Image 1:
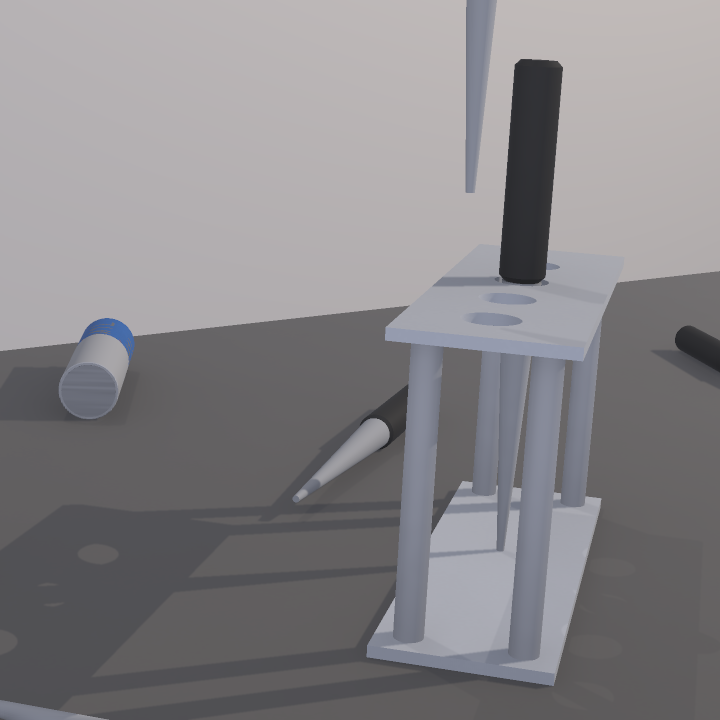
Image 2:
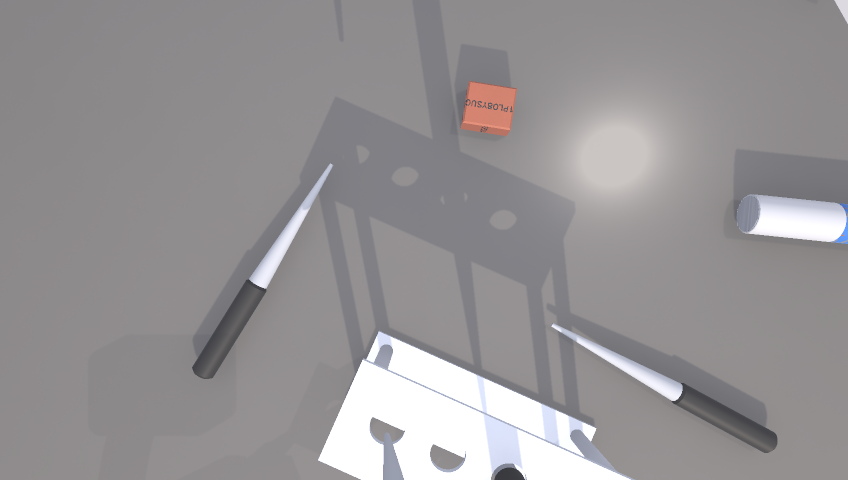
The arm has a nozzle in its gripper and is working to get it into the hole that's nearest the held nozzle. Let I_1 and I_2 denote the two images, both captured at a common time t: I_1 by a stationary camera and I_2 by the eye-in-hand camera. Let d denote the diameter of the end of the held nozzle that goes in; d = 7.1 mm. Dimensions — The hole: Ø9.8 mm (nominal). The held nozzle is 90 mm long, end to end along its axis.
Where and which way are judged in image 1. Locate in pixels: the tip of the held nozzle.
(470, 192)
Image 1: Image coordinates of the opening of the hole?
(491, 319)
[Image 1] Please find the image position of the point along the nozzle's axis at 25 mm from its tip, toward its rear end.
(480, 27)
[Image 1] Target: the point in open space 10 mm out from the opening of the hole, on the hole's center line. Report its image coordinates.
(495, 256)
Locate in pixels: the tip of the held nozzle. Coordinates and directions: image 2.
(386, 435)
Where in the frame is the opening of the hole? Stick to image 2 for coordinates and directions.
(387, 427)
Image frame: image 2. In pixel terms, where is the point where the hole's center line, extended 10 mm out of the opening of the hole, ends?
(384, 440)
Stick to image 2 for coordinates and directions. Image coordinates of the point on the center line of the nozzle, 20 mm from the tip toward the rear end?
(392, 472)
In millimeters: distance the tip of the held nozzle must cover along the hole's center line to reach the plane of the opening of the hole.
19 mm
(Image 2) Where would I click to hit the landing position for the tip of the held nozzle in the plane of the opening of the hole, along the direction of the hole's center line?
(392, 410)
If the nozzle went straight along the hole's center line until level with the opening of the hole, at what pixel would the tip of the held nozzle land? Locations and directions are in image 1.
(461, 317)
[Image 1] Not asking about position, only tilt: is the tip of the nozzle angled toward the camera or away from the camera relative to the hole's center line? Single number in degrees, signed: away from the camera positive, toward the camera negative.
-7
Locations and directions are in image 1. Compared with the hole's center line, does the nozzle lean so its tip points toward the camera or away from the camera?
toward
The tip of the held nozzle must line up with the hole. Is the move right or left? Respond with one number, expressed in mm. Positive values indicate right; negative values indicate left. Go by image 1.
5
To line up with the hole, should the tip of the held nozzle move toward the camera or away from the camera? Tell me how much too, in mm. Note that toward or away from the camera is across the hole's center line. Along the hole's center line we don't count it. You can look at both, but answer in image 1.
0 mm
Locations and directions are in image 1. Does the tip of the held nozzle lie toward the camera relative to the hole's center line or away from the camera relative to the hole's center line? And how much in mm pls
0 mm
